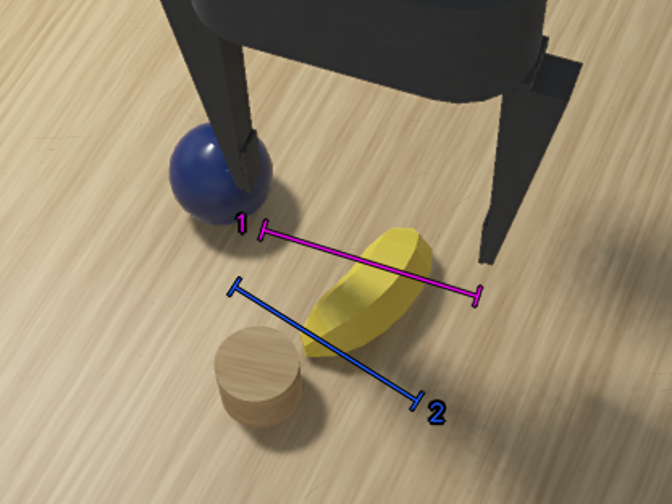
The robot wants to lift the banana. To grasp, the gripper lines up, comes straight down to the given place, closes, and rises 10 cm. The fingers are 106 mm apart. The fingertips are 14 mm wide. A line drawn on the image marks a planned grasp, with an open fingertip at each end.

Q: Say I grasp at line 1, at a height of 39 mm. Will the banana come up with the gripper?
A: No.
